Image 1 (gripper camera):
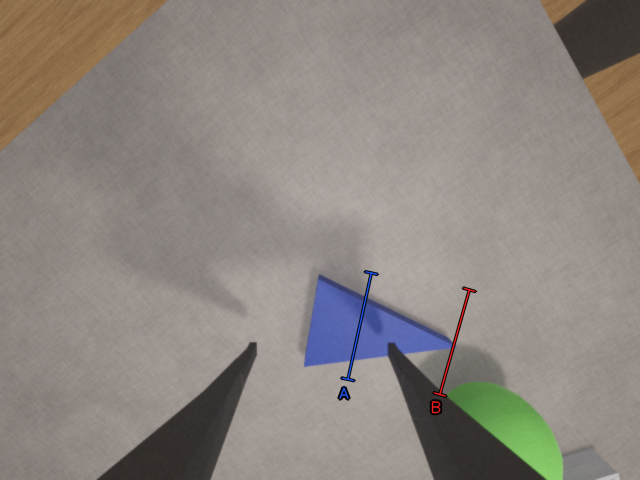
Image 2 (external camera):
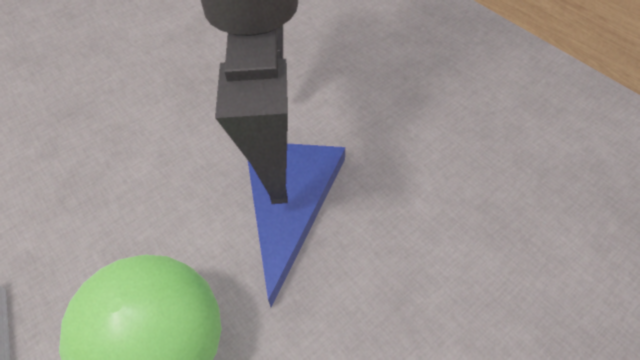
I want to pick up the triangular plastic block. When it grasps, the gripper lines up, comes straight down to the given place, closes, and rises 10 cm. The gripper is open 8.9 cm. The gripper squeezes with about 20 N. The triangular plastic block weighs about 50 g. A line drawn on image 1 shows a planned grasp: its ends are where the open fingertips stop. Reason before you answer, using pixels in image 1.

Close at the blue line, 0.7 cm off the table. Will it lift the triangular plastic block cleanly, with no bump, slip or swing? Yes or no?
Open fingertips: (347, 379) and (371, 273)
Way in: clear.
The fingers overlap it by 0.8 cm from their tips.
Width at the pads: 4.8 cm
Once gripped, the pads press on it about 20° from head-on.
Weight: about 50 g
Center of mass: (358, 327), 0.1 cm horizontally from the middle of where it's gripped
The pads can hold that.
Answer: Yes
